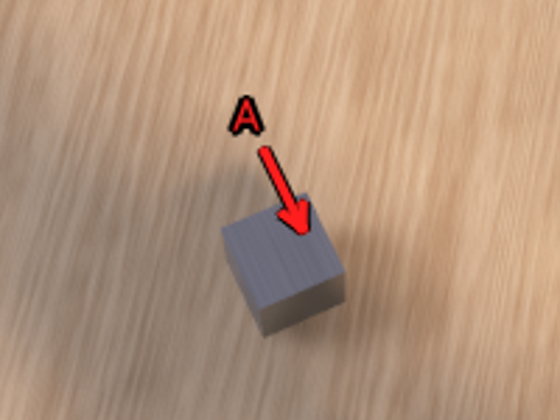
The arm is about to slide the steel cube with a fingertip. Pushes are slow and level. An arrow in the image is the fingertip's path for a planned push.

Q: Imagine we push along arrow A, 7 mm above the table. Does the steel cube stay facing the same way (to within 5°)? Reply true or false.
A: false

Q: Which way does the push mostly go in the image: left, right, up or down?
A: down
